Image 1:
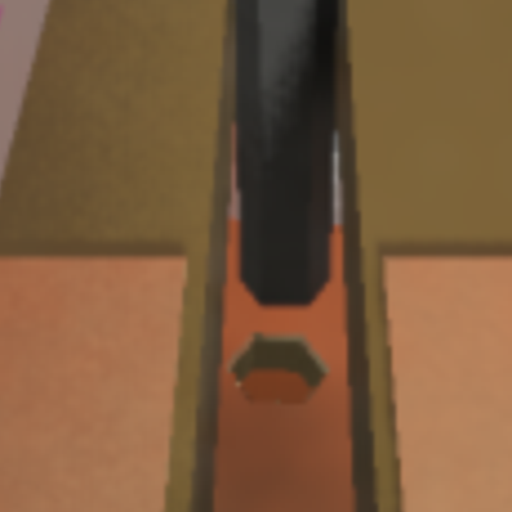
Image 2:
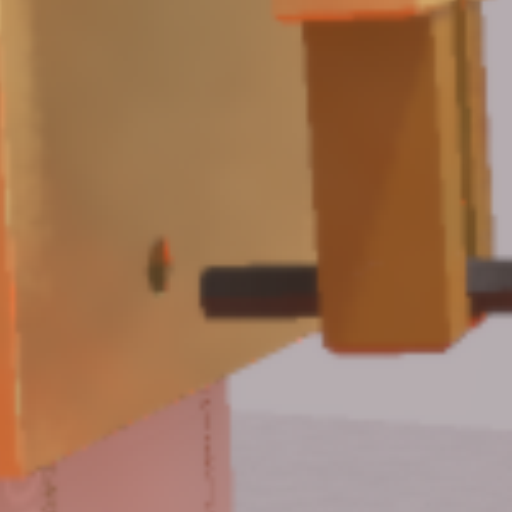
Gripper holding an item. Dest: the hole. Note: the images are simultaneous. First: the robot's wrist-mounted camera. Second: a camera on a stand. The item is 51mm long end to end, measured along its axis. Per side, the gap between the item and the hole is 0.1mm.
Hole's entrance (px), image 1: (277, 367)
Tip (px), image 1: (285, 279)
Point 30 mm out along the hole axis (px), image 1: (306, 77)
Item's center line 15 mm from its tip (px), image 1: (285, 139)
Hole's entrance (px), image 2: (159, 267)
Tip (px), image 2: (207, 293)
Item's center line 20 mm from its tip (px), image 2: (349, 289)
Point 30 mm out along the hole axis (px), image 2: (368, 270)
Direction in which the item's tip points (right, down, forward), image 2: [-0.97, 0.02, 0.25]
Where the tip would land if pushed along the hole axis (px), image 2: (160, 292)
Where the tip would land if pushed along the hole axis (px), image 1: (279, 339)
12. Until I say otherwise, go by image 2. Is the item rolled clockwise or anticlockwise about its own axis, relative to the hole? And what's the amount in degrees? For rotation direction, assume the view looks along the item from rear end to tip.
0°
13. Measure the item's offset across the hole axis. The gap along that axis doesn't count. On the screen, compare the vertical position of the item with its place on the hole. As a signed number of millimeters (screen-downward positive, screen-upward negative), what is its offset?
+3 mm
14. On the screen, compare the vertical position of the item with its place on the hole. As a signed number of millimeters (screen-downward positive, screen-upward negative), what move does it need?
-3 mm
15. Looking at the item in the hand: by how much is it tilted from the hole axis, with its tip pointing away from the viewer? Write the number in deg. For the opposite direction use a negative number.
-4
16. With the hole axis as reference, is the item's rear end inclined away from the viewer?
Yes
